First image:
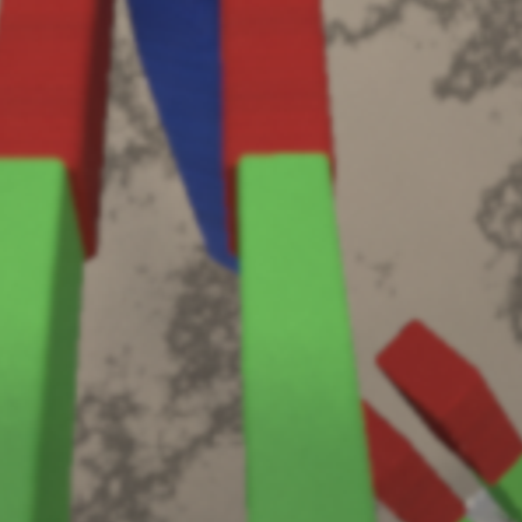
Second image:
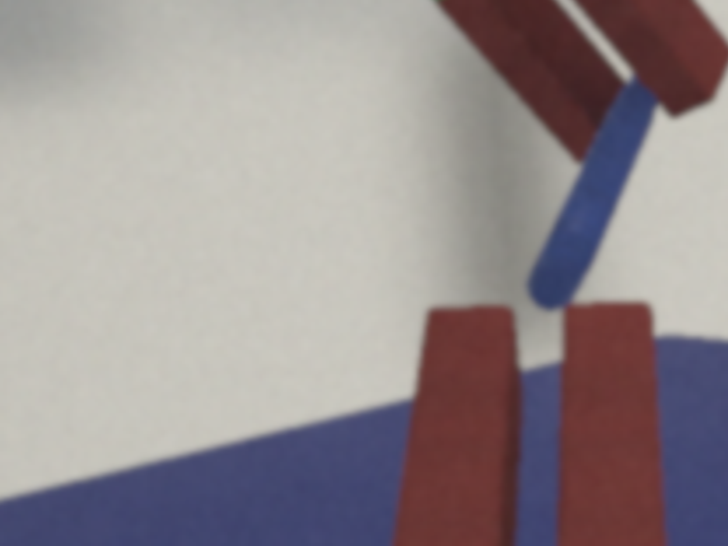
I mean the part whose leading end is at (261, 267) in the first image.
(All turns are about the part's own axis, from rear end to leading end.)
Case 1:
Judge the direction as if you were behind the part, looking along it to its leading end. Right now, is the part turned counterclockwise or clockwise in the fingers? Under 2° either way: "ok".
Clockwise
